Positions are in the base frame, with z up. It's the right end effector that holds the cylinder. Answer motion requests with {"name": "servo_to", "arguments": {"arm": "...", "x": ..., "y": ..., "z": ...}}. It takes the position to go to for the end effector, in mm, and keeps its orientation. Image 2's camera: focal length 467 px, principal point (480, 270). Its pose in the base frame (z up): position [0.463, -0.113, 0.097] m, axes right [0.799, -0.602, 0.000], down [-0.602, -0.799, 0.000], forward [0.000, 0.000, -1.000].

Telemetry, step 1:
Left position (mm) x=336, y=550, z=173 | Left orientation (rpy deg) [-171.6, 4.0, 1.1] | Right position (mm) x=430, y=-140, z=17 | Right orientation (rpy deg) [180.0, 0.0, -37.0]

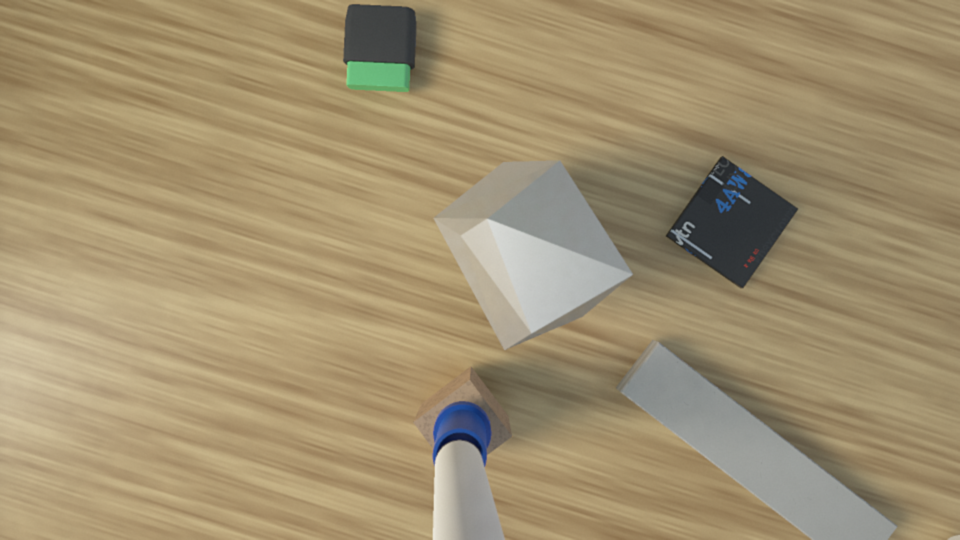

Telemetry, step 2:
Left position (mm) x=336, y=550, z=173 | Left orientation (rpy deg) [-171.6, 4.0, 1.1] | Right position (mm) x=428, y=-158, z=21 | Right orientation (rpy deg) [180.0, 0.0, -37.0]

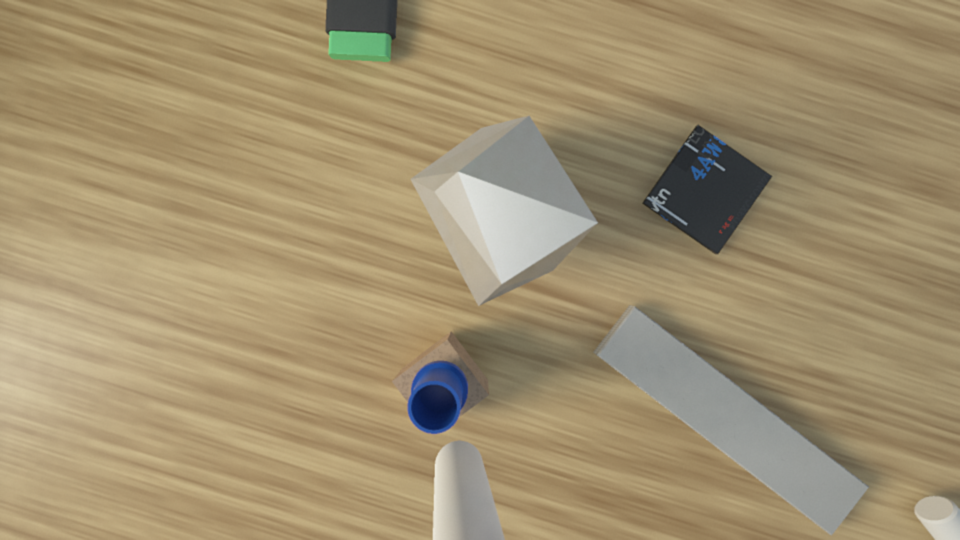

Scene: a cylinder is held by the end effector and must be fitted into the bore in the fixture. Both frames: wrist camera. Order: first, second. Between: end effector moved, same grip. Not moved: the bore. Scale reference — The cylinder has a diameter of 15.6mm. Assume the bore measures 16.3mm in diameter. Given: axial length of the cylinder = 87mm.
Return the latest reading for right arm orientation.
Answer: [180.0, 0.0, -37.0]
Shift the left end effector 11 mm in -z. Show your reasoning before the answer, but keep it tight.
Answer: Now at x=336, y=550, z=173
Move by x=0, y=0, z=-11
x: 336 + 0 = 336
y: 550 + 0 = 550
z: 173 - 11 = 162
Final answer: {"name": "servo_to", "arguments": {"arm": "left", "x": 336, "y": 550, "z": 162}}
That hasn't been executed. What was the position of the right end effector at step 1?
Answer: x=430, y=-140, z=17
